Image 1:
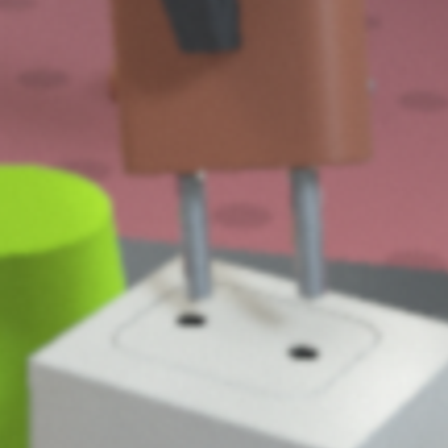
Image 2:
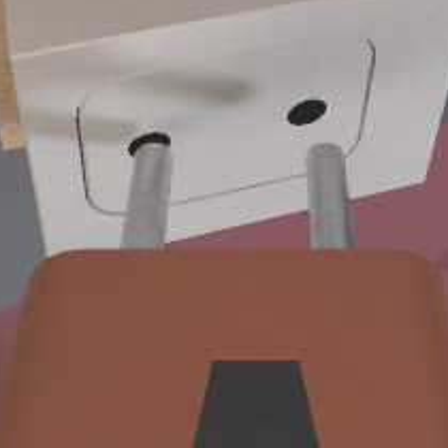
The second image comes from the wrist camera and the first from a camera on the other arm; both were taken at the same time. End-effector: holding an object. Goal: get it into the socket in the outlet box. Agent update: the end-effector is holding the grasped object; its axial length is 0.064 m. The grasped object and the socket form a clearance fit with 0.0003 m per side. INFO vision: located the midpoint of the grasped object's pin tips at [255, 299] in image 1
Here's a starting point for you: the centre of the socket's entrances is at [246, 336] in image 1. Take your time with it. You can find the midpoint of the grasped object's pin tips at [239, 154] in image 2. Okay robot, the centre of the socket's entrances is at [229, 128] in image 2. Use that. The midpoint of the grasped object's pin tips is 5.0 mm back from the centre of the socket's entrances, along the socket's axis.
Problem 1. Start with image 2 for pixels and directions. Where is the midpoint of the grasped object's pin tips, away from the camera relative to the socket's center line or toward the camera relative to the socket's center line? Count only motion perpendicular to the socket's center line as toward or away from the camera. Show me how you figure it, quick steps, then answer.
Image 2: tip at [239, 154], socket at [229, 128]
Image 1: tip at [255, 299], socket at [246, 336]
Let g be the gap along the axis, d the offset away from image 2's camera, and s the offset to the right in image 2
s ≈ 0.3 mm
In image 2 it looks 3.0 mm out along the axis: 0.84 g + 0.54 d = 3.0
In image 1 it looks 5.5 mm out along the axis: 0.89 g - 0.43 d - 0.15 s = 5.5
Solving: g = 5.1 mm, d = -2.4 mm
Answer: toward
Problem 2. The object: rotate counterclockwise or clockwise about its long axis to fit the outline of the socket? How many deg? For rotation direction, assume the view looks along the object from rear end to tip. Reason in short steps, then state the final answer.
Across its tip, its midline runs from [136, 154] to [343, 154]
Matched to the socket, that would run from [136, 154] to [343, 155]
So it's rolled about 0°
Answer: 0°
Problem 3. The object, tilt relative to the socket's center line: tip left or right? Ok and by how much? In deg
right, 12°
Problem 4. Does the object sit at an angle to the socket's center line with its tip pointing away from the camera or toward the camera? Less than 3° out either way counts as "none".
away
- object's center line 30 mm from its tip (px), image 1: [240, 91]
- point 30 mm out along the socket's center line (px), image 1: [252, 145]
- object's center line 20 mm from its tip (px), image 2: [236, 308]
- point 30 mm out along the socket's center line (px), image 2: [306, 400]
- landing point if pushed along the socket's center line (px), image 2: [229, 117]
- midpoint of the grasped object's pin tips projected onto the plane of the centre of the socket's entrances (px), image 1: [253, 330]
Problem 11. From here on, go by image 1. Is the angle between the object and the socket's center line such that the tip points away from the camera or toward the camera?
toward
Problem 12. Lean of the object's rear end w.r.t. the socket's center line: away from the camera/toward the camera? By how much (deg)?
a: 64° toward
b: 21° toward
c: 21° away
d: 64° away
c
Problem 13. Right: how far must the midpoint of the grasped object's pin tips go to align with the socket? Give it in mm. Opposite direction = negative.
-1.0
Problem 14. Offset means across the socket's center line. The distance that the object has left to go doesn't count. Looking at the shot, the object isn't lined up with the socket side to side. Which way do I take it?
Left
